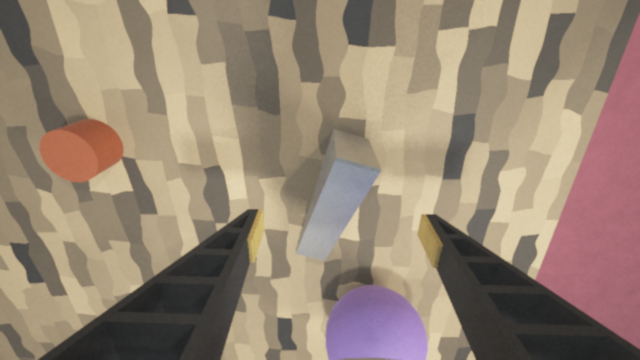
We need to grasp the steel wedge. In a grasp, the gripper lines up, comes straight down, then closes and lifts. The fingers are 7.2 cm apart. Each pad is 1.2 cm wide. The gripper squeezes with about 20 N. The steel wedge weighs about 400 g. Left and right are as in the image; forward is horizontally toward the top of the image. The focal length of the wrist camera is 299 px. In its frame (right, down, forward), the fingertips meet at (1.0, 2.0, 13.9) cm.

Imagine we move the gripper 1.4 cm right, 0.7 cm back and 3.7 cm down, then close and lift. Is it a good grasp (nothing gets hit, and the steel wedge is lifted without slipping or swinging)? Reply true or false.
true

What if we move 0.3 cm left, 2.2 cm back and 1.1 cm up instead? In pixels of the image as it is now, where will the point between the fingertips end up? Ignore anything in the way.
(334, 274)

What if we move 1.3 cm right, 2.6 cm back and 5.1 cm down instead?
(356, 212)
